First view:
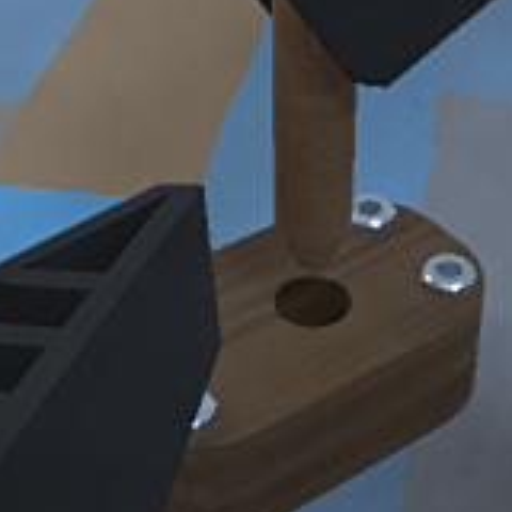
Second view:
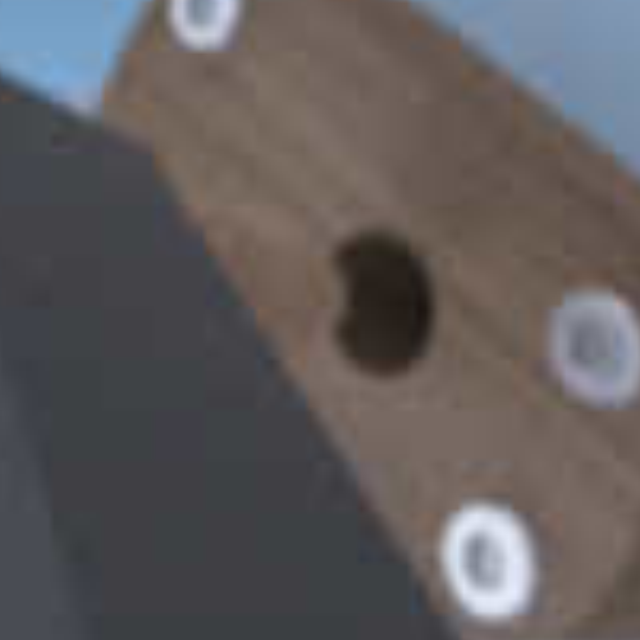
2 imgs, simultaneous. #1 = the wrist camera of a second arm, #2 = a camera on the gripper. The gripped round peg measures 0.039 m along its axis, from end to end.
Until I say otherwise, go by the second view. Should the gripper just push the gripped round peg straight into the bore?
Yes. It's lined up and straight, so guide it straight in.
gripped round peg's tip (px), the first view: (312, 258)
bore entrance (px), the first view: (312, 301)
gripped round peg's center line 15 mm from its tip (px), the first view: (313, 130)
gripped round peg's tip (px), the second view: (320, 294)
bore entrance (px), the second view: (377, 302)
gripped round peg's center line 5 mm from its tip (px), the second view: (266, 286)
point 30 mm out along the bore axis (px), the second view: (35, 253)
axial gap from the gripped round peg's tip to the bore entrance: 5.6 mm
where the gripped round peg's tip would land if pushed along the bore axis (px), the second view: (377, 302)
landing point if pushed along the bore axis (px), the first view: (312, 301)
